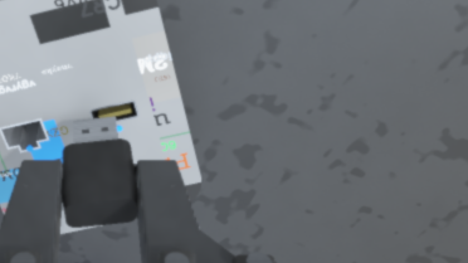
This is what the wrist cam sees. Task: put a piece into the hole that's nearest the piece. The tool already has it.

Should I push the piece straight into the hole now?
No. Tilt the piece's rear end 2° to the left, pivoting on its tip. Roll it 10° anticlockwise, as seen from its rear end. Shift the piece 5.6 mm to the right. Then push it straight in.

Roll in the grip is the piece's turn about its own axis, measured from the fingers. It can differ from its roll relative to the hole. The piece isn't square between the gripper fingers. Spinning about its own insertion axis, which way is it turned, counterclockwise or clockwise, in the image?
counterclockwise

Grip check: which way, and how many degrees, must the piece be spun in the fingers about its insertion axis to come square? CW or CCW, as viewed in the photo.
CW 5°
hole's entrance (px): (114, 113)
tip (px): (95, 124)
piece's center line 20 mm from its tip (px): (98, 172)
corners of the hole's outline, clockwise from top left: (90, 111), (133, 101), (137, 115), (95, 125)
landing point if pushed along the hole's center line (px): (95, 114)
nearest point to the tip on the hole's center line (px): (114, 123)
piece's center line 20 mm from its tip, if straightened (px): (95, 174)
